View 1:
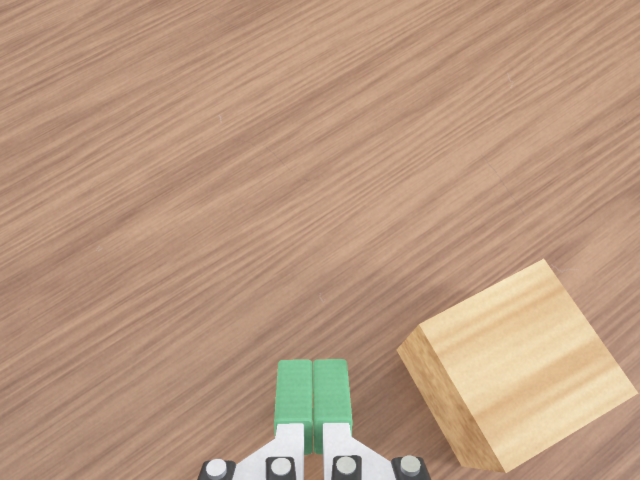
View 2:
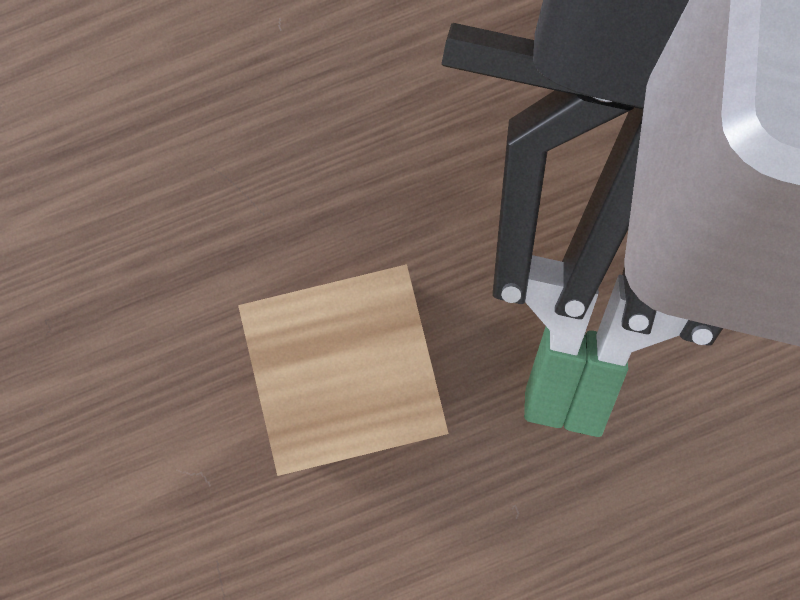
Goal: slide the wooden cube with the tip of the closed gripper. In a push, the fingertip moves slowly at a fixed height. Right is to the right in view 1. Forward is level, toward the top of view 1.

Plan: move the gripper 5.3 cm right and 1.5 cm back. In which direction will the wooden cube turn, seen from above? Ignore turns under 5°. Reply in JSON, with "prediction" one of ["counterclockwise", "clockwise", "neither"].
{"prediction": "counterclockwise"}

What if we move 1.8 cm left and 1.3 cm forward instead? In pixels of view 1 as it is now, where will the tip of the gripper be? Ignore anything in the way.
[254, 334]
